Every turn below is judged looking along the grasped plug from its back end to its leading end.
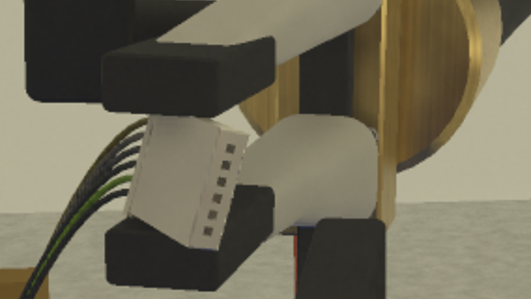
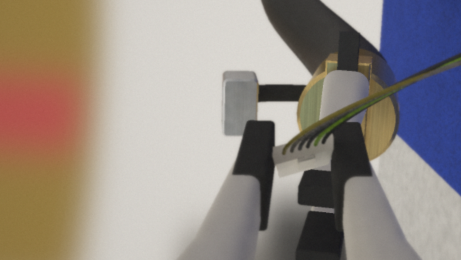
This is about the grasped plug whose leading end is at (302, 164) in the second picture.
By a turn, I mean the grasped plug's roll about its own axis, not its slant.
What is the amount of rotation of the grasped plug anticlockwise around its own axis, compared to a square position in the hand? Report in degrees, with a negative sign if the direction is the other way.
+17
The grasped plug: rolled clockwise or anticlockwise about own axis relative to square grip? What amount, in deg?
anticlockwise, 17°
